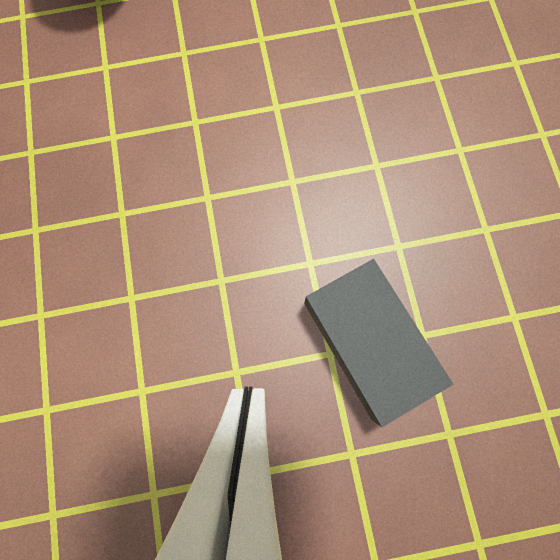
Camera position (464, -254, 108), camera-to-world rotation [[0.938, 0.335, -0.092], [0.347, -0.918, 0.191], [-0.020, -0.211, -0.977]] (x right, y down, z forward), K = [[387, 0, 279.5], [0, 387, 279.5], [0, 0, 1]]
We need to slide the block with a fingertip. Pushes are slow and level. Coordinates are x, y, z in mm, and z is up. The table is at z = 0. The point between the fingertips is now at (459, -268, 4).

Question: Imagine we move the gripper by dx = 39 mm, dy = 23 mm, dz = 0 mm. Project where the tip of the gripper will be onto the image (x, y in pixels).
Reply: (421, 376)

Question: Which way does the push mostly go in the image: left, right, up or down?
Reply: right

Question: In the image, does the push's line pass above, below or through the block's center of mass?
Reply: Below it

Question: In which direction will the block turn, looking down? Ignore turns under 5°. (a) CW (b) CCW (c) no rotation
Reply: b
